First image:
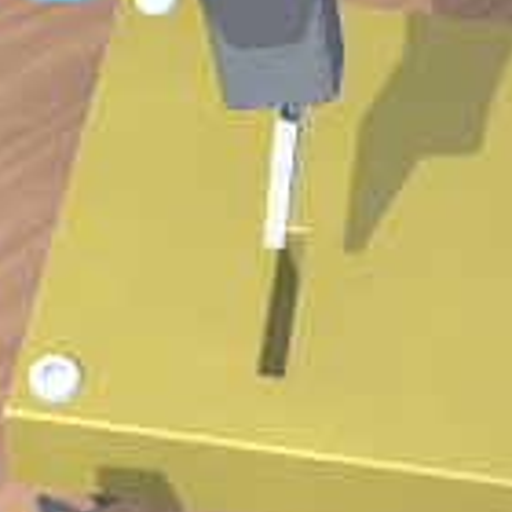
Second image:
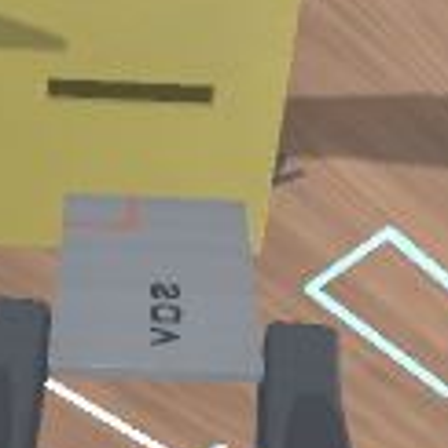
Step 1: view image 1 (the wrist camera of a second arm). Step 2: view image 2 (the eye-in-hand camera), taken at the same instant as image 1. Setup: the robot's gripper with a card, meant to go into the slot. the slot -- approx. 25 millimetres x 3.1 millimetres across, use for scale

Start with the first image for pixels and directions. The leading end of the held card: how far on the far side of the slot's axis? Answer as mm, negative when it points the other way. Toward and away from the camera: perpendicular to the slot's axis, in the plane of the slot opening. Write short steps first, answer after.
The first image: leading end at (286, 171), slot at (283, 298)
The second image: leading end at (155, 201), slot at (128, 92)
Let g be the gap along the axis, d the offset away from the first image's camera, and s the offset to the right in the first image
s ≈ -1.4 mm
In the first image it looks 14.2 mm out along the axis: 0.67 g + 0.74 d = 14.2
In the second image it looks 4.1 mm across the axis (right is positive): -1.0 d - 0.03 s = 4.1
Solving: g = 25.7 mm, d = -4.1 mm
Answer: -4.1

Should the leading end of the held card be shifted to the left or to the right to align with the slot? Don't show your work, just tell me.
right

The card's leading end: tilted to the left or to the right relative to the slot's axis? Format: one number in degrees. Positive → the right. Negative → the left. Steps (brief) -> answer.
Leading end at (286, 171)
10 mm back along its center line: (293, 102)
If it were straight, that would be at (293, 102)
The difference has a component of 0.0 px to the right
At about 9.33 px/mm, that's 0.0 / 9.33 = 0.0 mm
Its back end leans asin(0.0 / 10) = 0° that way
Answer: 0
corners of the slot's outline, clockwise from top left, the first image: (283, 227), (306, 230), (284, 375), (259, 372)
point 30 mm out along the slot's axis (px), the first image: (304, 119)
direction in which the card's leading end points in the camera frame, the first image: [-0.03, 0.55, 0.83]
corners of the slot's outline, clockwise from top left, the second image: (45, 80), (211, 87), (209, 105), (46, 97)
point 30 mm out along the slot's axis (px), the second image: (124, 212)
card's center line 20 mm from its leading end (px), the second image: (155, 301)
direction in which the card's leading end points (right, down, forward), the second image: [0.00, -0.65, 0.76]
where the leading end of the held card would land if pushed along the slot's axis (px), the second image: (154, 100)
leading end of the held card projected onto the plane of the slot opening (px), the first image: (270, 321)
